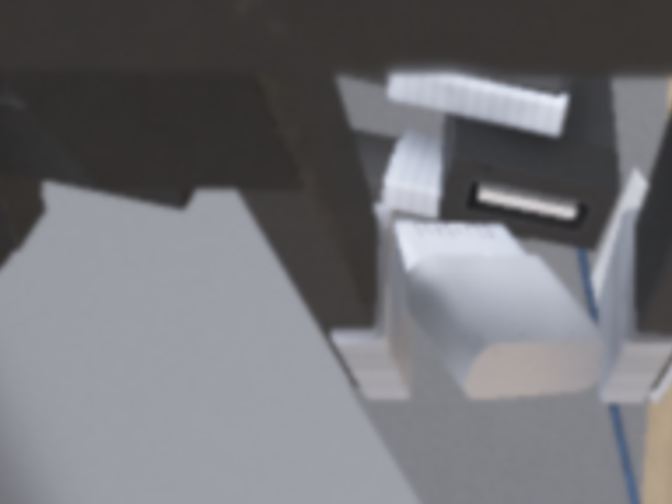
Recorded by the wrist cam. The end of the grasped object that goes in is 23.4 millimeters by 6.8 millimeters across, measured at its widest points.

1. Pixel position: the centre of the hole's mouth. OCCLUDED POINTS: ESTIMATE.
(527, 207)

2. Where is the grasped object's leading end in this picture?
(442, 240)

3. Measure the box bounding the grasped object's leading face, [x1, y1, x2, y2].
[376, 221, 504, 258]

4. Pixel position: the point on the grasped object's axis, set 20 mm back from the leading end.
(496, 310)

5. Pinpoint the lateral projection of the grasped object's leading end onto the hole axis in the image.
(528, 287)

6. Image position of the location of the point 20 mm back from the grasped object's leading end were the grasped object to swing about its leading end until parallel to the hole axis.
(436, 326)

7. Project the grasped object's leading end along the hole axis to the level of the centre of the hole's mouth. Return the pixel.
(447, 159)

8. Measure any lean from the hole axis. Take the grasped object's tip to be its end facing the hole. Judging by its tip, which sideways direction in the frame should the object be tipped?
Right

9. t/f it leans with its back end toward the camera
true

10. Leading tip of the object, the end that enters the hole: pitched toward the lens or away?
Away

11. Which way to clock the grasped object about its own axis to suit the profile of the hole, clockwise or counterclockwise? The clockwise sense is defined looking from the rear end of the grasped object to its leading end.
Counterclockwise

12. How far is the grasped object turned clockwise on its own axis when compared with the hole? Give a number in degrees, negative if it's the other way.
8.5

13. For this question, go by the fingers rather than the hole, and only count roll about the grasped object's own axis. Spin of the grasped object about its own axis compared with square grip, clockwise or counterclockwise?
Clockwise

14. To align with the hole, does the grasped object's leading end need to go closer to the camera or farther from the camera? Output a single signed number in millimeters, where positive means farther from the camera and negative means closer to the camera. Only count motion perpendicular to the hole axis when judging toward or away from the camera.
10.4

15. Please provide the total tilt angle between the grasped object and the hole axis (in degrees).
28.7
